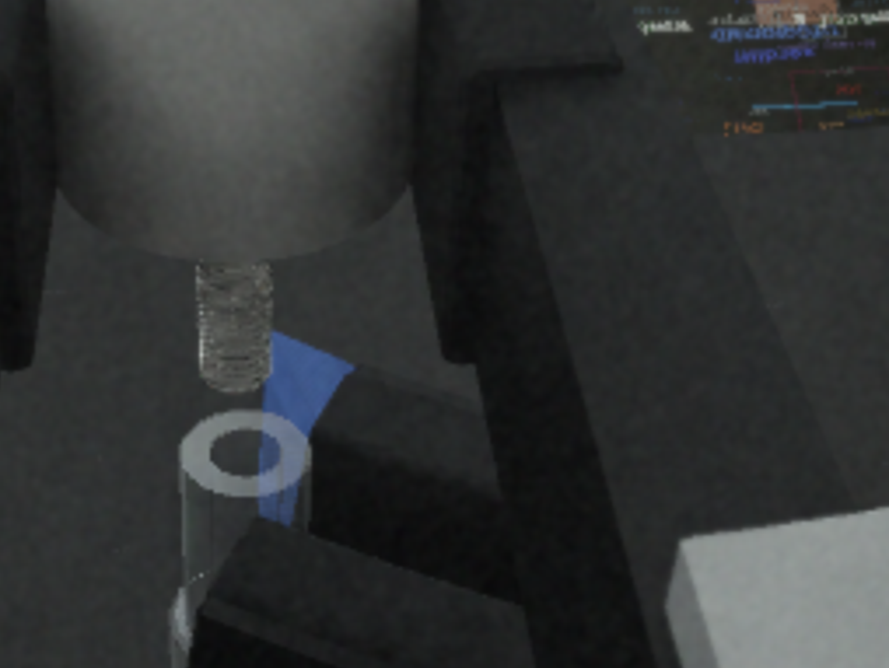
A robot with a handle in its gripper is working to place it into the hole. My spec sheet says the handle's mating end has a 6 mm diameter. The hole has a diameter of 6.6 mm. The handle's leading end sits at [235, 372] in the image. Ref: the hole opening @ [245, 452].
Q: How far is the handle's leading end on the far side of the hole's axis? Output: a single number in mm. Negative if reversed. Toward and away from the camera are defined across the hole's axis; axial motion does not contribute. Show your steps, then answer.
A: Tip at [235, 372], hole at [245, 452]
Gap along the axis ≈ 16.0 mm
Pushed straight in, it lands at [235, 499]
Its miss has a component of 47.0 px towards the camera
Scale that way ≈ 7.48 px/mm
Offset = 47.0 / 7.48 = 6.3 mm
Answer: -6.3
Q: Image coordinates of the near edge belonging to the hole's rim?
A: [245, 476]
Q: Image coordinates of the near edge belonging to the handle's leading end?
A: [235, 394]
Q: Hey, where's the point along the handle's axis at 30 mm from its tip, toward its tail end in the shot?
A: [233, 79]
